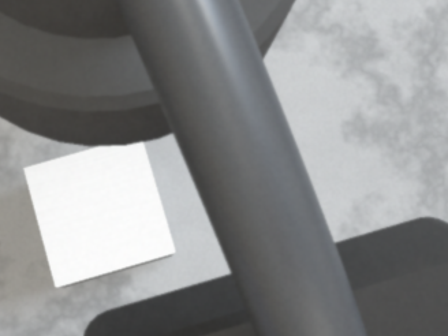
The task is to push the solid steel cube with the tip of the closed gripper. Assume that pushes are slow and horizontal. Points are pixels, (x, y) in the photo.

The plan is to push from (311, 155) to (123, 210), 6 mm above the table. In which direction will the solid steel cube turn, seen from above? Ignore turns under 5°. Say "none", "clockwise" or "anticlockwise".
none
